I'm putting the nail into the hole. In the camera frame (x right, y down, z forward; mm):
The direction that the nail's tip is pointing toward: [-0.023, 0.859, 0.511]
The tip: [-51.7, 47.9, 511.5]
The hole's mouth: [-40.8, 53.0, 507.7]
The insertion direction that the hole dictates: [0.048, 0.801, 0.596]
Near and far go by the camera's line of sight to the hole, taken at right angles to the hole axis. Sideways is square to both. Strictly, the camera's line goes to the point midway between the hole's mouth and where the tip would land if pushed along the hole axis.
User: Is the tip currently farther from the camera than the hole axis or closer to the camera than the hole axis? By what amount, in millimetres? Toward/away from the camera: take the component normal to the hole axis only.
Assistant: Farther, 8 mm
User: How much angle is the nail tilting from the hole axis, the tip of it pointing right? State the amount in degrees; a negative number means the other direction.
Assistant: -5
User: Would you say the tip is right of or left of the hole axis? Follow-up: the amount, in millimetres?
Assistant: Left, 10 mm
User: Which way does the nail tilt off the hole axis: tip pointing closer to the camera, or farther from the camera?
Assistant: Closer
